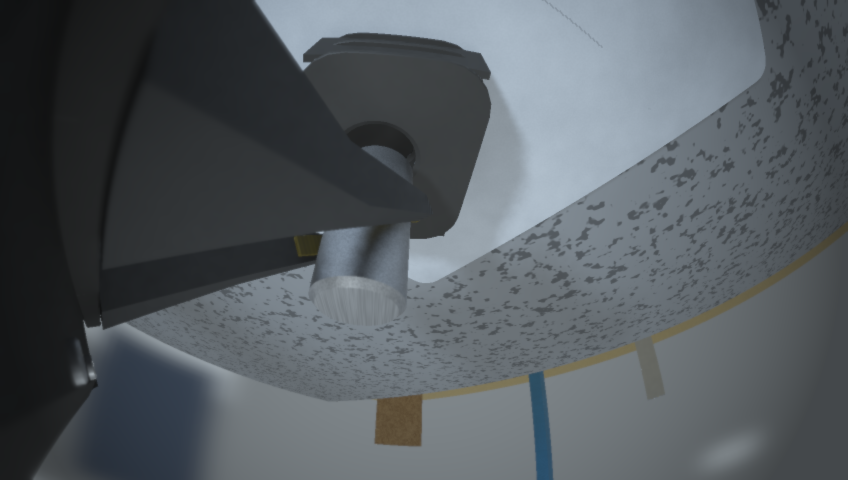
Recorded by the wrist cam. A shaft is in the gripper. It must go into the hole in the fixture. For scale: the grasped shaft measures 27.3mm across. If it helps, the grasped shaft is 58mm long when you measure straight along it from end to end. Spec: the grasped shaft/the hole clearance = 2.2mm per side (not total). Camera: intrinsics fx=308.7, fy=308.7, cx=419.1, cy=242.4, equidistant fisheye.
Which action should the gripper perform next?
Shift the shaft 2 mm left. Then push it straight in.

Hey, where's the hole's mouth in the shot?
[376, 159]

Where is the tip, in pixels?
[378, 171]

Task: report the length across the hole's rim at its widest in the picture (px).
78

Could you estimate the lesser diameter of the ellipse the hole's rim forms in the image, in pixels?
62

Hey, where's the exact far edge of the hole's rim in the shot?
[371, 187]

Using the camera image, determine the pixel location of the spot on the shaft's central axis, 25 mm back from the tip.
[369, 218]

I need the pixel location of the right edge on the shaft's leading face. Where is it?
[407, 177]

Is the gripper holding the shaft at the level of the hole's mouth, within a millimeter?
no

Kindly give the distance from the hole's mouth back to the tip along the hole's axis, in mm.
7

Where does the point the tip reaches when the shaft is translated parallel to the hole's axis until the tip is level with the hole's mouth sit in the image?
[379, 161]
